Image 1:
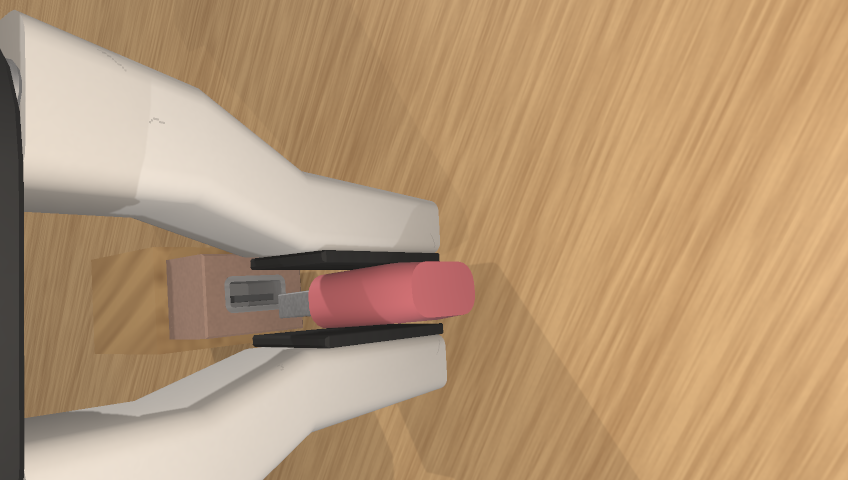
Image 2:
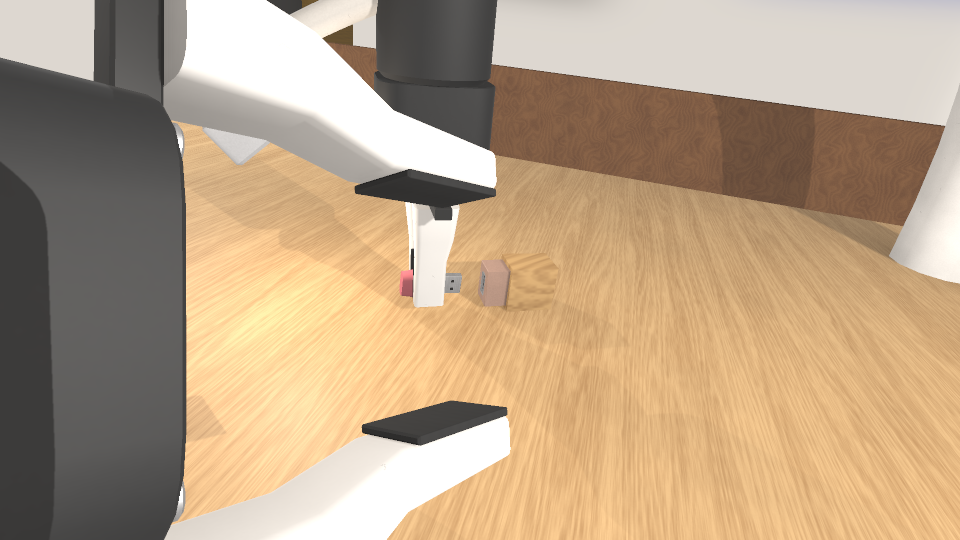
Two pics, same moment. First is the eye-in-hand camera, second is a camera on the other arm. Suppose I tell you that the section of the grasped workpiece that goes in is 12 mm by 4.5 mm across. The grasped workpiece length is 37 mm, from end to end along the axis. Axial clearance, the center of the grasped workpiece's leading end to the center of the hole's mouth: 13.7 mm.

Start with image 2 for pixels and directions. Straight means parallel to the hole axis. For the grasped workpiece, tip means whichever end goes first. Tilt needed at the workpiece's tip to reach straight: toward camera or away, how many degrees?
Toward, 3°

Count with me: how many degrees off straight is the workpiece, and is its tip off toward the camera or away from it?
3 degrees, away from the camera.

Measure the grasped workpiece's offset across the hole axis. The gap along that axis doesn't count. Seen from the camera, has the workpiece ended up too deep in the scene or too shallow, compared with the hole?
Too deep

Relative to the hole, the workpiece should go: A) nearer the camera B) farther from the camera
A

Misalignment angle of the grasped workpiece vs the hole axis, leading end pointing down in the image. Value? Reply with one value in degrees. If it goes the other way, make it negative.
1

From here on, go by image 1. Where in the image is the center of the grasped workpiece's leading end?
(303, 305)

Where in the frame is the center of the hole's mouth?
(256, 293)

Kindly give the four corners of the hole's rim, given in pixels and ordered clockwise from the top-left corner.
(229, 281), (280, 279), (282, 303), (230, 307)

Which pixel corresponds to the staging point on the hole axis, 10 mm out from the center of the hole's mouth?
(286, 290)

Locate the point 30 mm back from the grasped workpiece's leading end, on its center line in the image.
(414, 292)

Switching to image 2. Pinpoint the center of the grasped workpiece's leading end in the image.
(460, 283)

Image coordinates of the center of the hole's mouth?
(482, 283)

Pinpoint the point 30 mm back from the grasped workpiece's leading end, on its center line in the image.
(412, 283)

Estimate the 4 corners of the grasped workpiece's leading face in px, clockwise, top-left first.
(460, 272), (462, 276), (459, 293), (457, 289)

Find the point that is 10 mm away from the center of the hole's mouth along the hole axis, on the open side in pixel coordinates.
(467, 283)

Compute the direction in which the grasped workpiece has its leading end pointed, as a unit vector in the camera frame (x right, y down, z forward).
[0.95, 0.01, 0.32]

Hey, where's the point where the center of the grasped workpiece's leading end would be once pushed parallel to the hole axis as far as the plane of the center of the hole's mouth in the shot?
(481, 282)

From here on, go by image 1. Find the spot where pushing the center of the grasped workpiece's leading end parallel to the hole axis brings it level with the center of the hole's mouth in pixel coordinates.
(261, 307)

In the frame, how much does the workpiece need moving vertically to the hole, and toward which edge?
3 mm, toward the top edge

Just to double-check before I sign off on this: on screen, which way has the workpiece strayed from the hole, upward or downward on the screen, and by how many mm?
Downward, 3 mm

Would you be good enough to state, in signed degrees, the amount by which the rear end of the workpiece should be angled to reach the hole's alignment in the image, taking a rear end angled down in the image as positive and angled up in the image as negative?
+2°

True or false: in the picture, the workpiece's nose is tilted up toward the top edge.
False
